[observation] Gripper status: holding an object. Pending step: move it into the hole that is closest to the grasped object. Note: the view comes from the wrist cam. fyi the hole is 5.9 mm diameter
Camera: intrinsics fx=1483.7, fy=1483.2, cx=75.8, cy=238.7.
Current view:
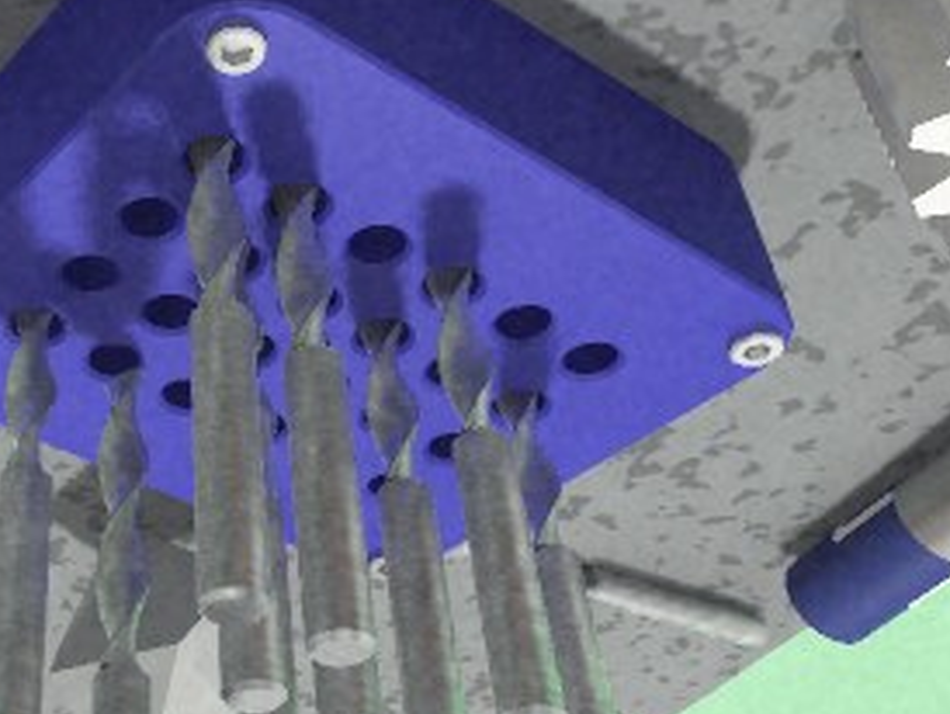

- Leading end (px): (125, 380)
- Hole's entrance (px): (114, 364)
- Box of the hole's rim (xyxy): [87, 347, 140, 380]
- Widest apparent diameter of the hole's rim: 53 px
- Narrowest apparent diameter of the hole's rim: 32 px
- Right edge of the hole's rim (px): (140, 364)
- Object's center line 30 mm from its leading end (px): (122, 630)
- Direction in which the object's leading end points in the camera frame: [0.03, -0.74, 0.68]
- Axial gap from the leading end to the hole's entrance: 2.1 mm
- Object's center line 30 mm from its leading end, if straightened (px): (122, 630)
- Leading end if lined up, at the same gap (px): (113, 379)
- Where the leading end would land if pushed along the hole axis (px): (125, 364)
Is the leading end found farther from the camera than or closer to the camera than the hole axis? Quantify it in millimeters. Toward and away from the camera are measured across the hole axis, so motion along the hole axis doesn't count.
Farther, 0.1 mm
